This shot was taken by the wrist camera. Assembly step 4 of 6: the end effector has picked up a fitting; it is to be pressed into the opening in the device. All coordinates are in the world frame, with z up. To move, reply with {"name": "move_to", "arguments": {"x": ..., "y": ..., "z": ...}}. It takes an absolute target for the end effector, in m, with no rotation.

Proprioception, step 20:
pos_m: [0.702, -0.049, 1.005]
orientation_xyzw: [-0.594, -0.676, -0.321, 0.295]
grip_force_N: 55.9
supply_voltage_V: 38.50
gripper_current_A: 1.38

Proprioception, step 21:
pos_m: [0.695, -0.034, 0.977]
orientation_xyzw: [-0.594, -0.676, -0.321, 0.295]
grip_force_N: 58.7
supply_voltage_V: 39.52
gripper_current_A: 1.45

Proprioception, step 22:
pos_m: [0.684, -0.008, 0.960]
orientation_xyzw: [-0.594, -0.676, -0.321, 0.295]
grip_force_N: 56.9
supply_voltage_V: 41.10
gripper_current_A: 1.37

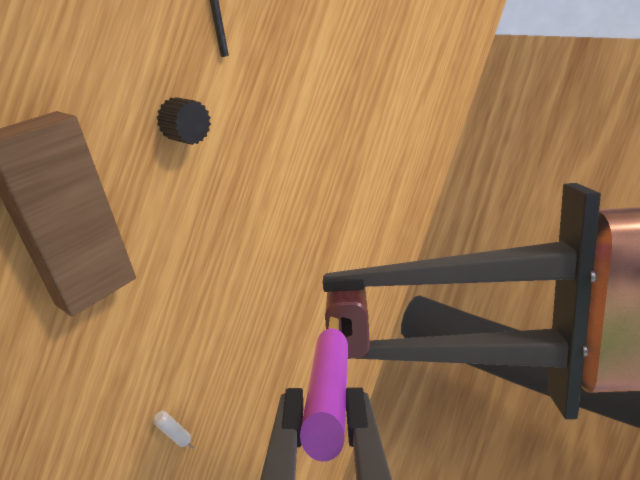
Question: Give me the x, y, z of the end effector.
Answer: [0.684, -0.008, 0.960]

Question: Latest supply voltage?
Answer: 41.10 V

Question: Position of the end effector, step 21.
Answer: [0.695, -0.034, 0.977]
